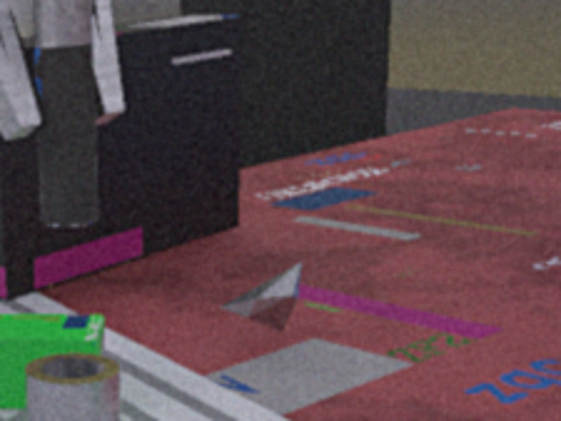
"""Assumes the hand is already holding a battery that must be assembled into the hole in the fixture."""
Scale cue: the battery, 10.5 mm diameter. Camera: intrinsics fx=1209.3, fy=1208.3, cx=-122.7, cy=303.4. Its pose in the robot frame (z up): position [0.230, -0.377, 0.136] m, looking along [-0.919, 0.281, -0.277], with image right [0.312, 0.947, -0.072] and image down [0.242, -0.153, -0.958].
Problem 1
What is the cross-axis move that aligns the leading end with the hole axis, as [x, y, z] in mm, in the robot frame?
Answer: [6.6, -3.7, 0.0]
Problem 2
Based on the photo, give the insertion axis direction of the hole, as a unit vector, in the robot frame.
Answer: [0.00, 0.00, -1.00]
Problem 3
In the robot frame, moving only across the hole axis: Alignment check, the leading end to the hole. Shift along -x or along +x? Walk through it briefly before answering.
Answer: Move right ≈ -0.3 mm, along [0.45, 0.90, 0.00]
Move farther from the camera ≈ -7.6 mm, along [-0.90, 0.45, 0.00]
x: -0.3 × 0.45 + -7.6 × -0.9 = 6.7 mm
=> +x
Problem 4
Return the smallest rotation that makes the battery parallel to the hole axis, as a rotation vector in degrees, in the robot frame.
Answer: [0, 0, 0]
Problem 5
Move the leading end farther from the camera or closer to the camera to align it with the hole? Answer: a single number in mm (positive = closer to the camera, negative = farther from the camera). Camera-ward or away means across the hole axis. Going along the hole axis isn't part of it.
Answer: +7.6
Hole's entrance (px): [72, 368]
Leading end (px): [69, 221]
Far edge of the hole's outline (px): [71, 358]
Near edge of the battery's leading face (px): [69, 227]
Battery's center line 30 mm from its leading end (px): [64, 57]
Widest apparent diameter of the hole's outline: 63 px
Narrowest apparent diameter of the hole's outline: 21 px
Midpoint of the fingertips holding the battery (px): [65, 124]
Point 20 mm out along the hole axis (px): [69, 264]
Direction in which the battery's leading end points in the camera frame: [0.08, 0.96, 0.28]
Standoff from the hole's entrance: 26.3 mm
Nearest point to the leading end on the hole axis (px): [68, 230]
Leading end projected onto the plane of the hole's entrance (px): [73, 354]
